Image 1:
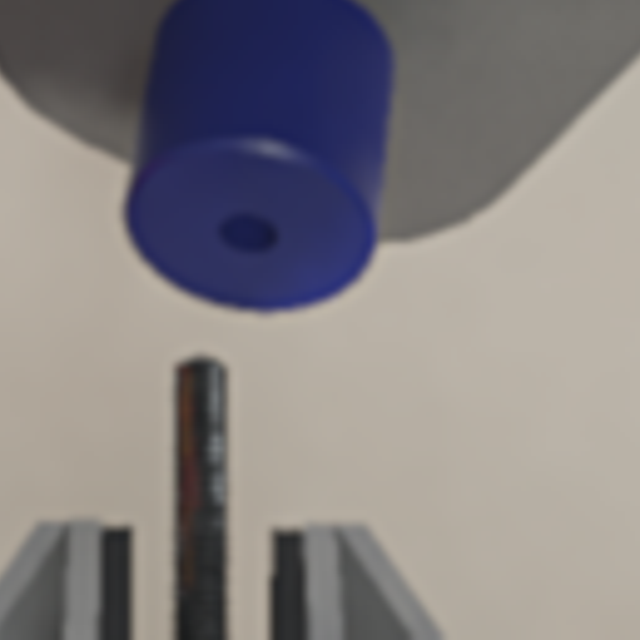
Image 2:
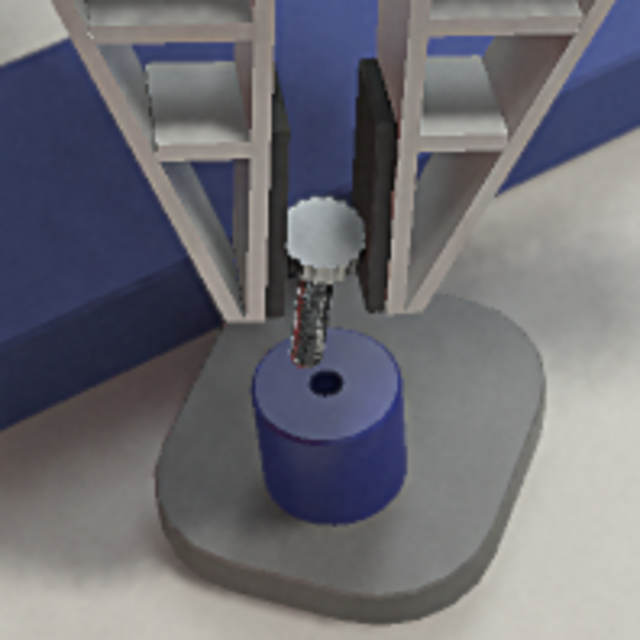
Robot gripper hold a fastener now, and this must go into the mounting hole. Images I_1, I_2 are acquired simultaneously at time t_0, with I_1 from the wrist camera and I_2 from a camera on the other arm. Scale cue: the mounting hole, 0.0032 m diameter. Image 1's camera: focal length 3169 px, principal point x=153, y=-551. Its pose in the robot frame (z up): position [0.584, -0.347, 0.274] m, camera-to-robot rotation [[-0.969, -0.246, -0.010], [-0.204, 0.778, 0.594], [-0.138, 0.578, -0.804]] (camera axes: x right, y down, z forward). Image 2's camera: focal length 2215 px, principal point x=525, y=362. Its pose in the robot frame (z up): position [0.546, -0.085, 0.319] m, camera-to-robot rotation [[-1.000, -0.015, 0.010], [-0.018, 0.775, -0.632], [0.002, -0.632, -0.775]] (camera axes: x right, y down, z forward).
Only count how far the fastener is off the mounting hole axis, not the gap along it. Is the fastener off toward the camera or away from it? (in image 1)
away

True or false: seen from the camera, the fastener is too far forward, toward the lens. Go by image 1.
False

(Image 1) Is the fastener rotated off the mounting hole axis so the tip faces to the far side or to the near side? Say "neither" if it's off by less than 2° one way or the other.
Near side

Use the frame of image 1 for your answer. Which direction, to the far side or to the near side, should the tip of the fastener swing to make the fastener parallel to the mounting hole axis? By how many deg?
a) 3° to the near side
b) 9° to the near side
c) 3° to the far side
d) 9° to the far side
d

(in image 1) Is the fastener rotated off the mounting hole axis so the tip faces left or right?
Left

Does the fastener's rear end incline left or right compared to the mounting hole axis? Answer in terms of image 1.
Right
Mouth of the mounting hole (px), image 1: x=248, y=233
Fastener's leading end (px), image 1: x=200, y=368
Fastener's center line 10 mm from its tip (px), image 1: x=200, y=547
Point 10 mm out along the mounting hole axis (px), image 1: x=226, y=383
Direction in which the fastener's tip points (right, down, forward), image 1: [0.01, -0.71, 0.71]
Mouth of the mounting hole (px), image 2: x=326, y=383
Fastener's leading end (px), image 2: x=306, y=355
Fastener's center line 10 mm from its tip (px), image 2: x=314, y=295
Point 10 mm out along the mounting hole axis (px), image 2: x=318, y=313
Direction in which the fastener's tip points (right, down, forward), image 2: [-0.16, 0.52, 0.84]
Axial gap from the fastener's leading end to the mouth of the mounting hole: 7.3 mm
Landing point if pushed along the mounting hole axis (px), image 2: x=312, y=406
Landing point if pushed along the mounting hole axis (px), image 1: x=217, y=260

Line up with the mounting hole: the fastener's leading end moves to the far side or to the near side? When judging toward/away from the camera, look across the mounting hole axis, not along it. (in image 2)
Far side

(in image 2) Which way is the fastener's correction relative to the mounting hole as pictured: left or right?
Right

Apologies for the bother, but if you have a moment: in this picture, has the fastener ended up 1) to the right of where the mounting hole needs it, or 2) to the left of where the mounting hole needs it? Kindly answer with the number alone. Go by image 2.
2

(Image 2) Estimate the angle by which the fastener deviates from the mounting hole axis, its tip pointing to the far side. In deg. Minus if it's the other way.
9

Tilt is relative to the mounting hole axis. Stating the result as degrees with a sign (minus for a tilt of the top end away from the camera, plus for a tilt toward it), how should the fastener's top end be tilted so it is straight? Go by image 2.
-9°
